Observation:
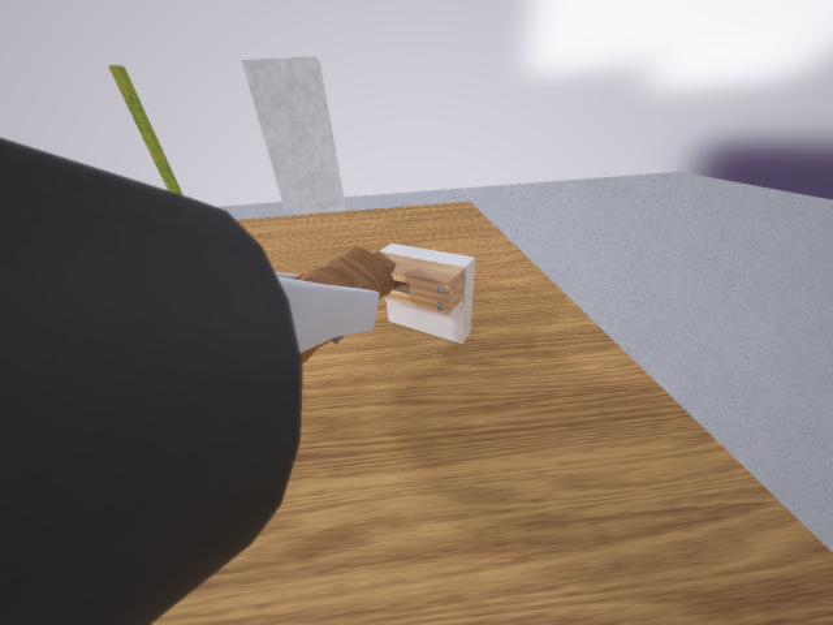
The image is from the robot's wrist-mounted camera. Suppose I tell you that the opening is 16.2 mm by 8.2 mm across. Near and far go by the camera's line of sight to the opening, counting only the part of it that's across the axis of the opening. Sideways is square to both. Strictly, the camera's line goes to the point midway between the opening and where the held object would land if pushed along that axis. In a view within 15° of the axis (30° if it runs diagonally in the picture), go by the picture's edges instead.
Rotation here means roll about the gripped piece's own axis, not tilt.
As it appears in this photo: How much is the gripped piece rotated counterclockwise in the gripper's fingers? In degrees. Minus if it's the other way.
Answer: -26

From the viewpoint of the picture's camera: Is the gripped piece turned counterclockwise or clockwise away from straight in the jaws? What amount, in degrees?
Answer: Clockwise, 26 deg

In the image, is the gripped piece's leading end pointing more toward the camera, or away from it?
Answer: Away

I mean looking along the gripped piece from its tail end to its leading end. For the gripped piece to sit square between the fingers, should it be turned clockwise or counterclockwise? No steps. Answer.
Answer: Counterclockwise
